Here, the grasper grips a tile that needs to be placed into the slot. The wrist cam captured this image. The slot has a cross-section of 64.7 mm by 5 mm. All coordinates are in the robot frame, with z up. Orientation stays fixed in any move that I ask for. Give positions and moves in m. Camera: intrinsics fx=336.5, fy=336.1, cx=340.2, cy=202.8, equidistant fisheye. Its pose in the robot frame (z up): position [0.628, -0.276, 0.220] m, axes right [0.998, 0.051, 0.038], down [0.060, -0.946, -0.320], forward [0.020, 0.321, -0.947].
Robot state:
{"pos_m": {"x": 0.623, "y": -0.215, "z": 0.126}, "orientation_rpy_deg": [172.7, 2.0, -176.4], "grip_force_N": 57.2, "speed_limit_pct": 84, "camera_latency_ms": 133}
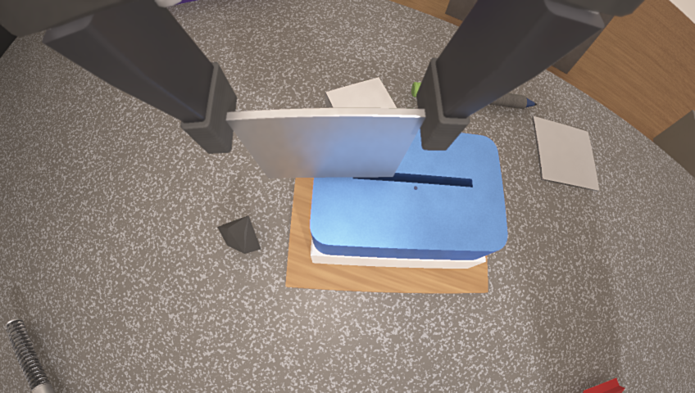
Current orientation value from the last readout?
[172.7, 2.0, -176.4]
